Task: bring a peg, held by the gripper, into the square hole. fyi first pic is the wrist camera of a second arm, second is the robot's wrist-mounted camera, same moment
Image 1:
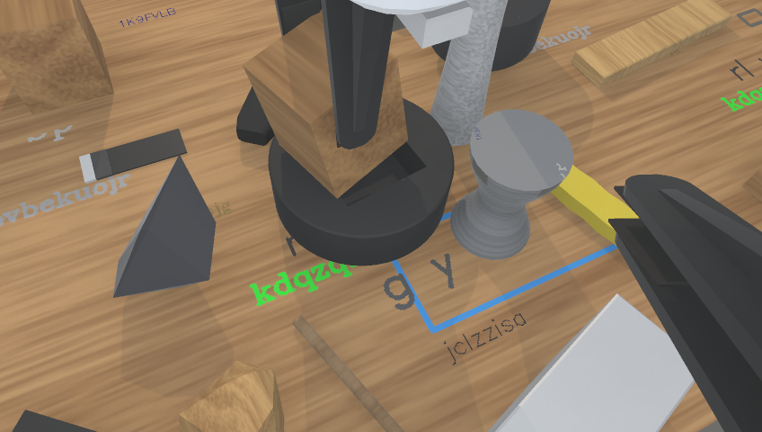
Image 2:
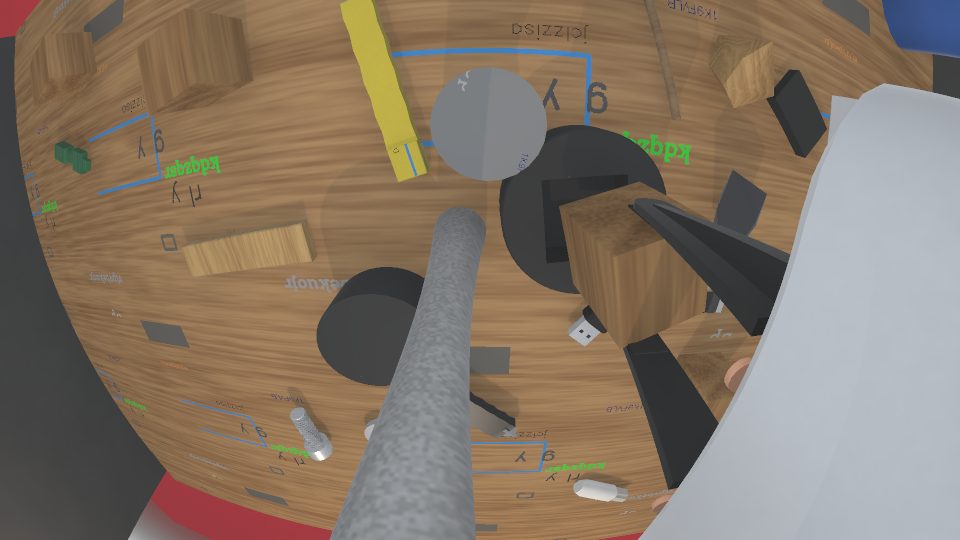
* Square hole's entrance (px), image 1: (363, 153)
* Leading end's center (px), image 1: (342, 142)
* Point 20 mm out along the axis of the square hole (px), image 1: (364, 115)
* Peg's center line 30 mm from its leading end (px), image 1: (324, 82)
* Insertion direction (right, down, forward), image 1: [-0.05, 0.53, 0.85]
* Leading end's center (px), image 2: (606, 233)
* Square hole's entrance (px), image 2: (587, 219)
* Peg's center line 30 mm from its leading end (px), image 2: (650, 272)
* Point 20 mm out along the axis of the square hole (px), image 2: (602, 239)
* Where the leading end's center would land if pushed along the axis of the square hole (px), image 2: (602, 228)
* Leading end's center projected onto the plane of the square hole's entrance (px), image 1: (342, 152)

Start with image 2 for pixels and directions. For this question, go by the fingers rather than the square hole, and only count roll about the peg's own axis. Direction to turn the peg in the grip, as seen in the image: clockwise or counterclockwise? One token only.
clockwise

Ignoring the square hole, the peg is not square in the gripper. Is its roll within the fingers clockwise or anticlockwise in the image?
Anticlockwise

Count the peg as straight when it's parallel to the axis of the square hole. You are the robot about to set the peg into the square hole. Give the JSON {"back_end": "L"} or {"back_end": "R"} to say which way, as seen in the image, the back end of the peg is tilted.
{"back_end": "R"}

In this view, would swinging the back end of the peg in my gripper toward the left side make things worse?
No

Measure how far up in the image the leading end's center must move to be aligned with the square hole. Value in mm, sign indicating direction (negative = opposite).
3

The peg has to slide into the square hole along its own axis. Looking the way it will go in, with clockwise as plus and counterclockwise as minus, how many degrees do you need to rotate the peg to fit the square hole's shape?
+9.3°

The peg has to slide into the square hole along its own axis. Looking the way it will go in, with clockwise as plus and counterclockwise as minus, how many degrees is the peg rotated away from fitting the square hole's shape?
-9.3°

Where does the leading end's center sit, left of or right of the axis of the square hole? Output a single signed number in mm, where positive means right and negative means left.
6

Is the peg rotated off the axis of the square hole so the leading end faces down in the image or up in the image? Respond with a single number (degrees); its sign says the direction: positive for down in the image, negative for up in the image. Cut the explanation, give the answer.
-2.0

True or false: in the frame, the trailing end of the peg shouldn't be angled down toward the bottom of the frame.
True

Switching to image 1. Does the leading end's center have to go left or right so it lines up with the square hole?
Right
